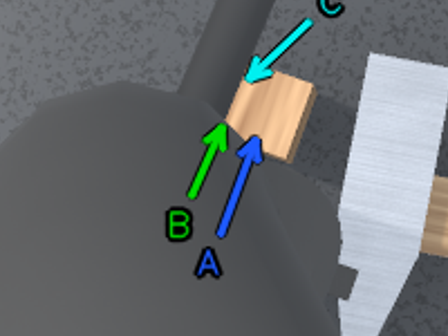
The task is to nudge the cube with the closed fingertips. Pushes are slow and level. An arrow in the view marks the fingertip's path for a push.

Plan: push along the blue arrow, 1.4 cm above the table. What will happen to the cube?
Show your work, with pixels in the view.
The push goes from (220, 234) to (255, 140).
In the view, it goes mostly up.
The center of mass is at (265, 112).
The push's line passes through the center of mass.
Pushing up, through the center of mass, slides it with almost no turn.
Answer: It slides along with almost no turn.
